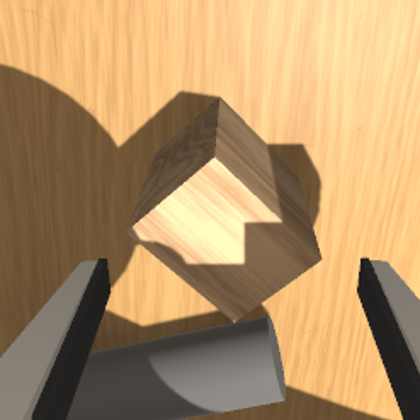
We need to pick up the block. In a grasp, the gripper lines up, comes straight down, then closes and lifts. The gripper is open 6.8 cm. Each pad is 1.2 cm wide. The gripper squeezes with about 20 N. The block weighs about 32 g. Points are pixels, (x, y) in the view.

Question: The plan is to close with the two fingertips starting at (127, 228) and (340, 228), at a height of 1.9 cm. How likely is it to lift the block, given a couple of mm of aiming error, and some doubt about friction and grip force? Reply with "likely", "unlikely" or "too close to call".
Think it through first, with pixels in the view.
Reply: Way in: clear.
The fingers overlap it by 2.4 cm from their tips.
They meet a corner or a slope.
That's too steep for friction to hold.
Answer: unlikely
